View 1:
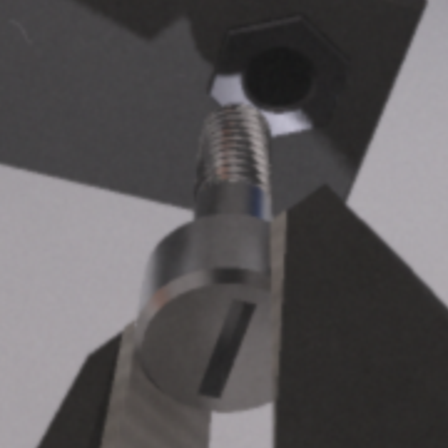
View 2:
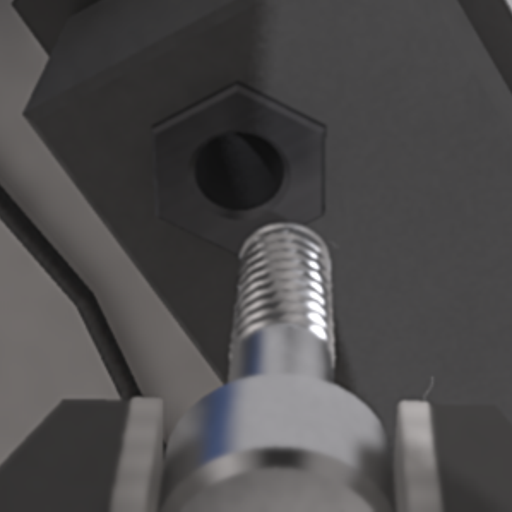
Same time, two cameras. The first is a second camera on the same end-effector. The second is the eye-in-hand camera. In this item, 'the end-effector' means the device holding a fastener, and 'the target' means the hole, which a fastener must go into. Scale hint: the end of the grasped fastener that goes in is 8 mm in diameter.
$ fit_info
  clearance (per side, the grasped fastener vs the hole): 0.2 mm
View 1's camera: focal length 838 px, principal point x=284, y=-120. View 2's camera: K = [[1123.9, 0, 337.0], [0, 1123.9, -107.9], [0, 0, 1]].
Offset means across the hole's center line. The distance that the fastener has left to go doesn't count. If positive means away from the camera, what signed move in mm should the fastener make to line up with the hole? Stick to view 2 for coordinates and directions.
-2 mm
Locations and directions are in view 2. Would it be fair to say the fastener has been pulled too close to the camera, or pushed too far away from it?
pushed
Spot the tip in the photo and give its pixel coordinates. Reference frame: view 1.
x=236, y=131
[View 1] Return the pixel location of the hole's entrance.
x=279, y=80
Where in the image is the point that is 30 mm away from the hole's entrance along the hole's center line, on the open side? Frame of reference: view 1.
x=285, y=261
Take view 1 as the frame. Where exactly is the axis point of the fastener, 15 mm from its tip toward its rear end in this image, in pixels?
x=232, y=224
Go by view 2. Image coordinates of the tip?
x=284, y=259
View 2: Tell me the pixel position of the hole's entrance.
x=239, y=175
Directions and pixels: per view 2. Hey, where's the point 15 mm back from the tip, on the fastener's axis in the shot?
x=281, y=386
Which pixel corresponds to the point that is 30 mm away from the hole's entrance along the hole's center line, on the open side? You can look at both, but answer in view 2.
x=212, y=422
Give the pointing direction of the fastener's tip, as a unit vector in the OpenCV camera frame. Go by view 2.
[-0.03, -0.31, 0.95]
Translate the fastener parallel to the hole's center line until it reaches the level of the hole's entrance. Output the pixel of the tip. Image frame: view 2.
x=286, y=200
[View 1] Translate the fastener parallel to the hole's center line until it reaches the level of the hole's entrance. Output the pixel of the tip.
x=238, y=88
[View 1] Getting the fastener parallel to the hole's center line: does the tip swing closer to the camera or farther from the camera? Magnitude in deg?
0°
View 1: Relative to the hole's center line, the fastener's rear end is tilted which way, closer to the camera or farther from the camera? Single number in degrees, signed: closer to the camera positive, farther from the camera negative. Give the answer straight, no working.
0
